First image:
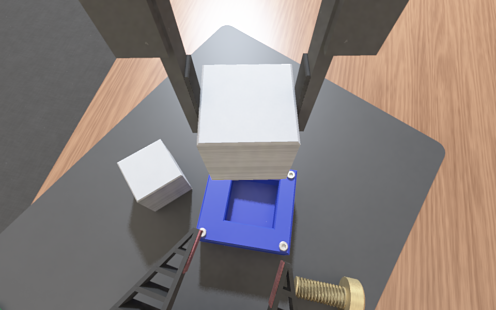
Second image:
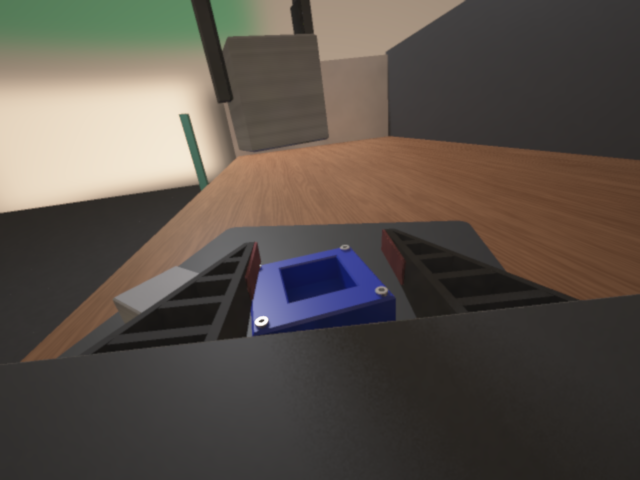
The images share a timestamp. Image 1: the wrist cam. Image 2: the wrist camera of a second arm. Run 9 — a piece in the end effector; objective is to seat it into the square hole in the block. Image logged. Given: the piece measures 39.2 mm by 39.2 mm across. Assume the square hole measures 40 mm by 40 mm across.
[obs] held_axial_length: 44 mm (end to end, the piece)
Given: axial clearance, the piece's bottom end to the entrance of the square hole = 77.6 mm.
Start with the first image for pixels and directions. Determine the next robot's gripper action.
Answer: Turn the piece 10° clockwise, as seen from its upper end. Move the piece 4.7 mm to the right and 13.3 mm toward the bottom of the picture. Then guide it straight in.
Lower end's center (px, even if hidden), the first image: (248,146)
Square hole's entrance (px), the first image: (252,199)
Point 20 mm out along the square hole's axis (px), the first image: (253,194)
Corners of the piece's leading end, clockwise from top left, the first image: (216,118), (279,117), (283,177), (214,179)
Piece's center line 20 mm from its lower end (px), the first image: (248,129)
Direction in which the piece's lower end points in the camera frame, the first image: [-0.01, 0.40, 0.92]
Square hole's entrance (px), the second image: (315,275)
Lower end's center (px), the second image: (281,145)
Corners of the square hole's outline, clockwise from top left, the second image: (280,268), (336,255), (357,285), (288,302)
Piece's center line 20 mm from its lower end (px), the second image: (273,104)
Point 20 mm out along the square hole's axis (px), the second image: (311,247)
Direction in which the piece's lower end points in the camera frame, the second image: [0.14, 0.91, 0.39]
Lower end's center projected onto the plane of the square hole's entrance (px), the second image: (301,269)
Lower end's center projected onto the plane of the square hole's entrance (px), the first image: (247,183)

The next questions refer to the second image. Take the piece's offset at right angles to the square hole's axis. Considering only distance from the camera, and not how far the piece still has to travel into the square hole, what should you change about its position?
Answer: Move it closer to the camera

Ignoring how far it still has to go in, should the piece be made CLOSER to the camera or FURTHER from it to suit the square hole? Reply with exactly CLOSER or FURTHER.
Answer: CLOSER
